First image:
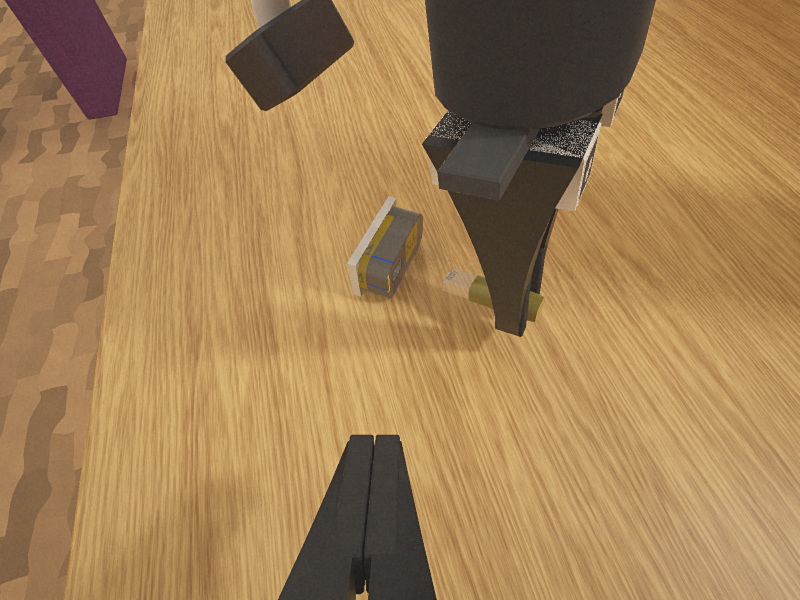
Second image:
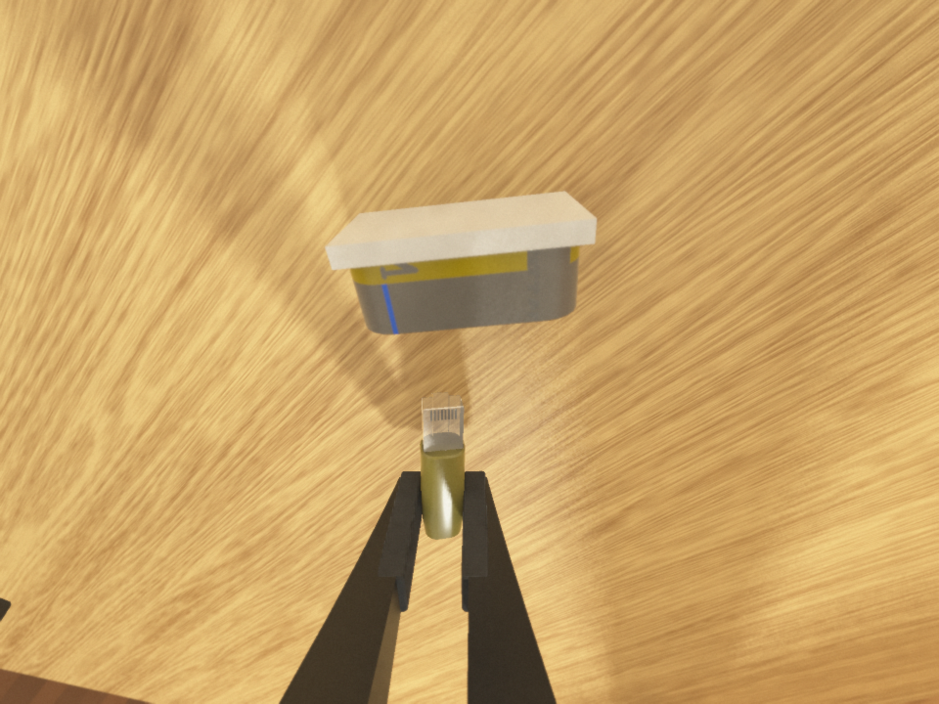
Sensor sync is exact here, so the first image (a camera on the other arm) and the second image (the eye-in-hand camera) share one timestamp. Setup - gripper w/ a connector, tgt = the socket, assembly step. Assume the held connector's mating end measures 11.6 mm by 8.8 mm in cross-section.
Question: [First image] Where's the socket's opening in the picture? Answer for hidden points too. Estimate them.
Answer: (396, 270)
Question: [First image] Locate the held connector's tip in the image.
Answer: (447, 279)
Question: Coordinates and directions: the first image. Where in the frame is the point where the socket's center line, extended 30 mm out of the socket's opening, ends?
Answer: (449, 287)
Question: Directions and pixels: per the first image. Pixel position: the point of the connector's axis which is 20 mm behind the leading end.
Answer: (482, 290)
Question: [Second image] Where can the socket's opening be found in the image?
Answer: (414, 314)
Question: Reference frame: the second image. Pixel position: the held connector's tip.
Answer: (442, 401)
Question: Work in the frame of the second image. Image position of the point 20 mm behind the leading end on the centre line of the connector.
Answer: (442, 456)
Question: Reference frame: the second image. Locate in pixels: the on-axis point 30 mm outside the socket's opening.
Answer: (433, 403)
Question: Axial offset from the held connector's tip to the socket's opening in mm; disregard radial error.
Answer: 27.7 mm
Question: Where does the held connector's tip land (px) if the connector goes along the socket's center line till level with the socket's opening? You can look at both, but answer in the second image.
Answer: (426, 316)
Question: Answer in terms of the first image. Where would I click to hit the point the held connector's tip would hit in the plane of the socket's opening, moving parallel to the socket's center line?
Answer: (398, 263)
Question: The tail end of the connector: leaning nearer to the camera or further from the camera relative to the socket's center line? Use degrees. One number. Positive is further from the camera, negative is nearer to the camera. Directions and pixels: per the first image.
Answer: -11
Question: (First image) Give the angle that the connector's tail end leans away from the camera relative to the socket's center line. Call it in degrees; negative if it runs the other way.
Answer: -11
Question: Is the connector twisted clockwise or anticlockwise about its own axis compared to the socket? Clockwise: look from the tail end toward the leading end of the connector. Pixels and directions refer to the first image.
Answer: clockwise
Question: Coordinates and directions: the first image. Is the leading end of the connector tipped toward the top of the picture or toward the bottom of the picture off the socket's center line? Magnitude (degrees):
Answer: 1 deg up
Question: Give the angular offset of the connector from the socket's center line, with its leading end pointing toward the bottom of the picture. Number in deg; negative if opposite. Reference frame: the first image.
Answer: -1
